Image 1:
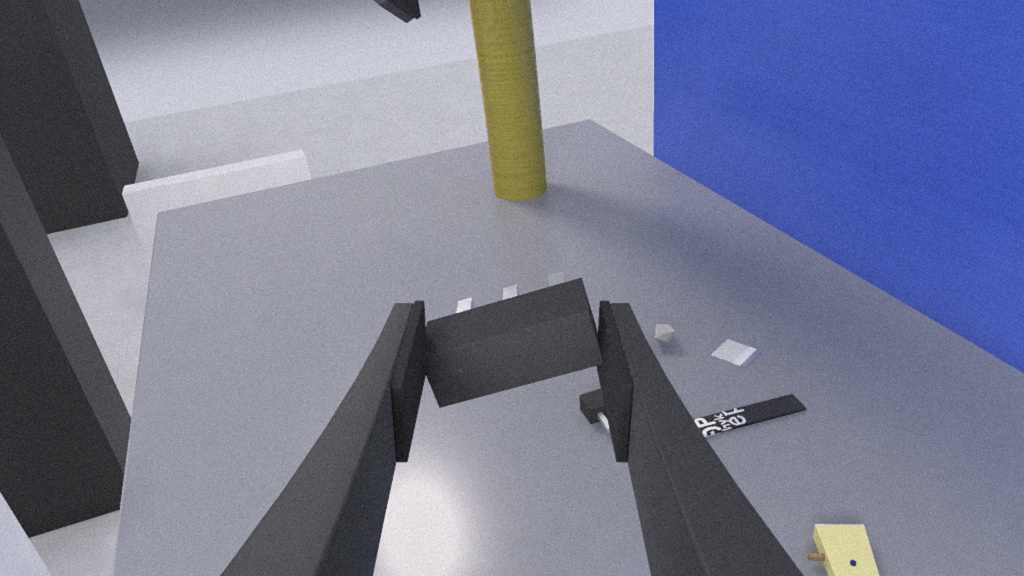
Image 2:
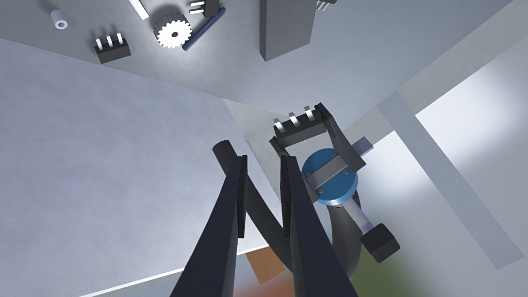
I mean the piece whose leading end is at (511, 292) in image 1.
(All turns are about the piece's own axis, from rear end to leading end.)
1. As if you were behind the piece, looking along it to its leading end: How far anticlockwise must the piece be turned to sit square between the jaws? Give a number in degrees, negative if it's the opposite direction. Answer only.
-17
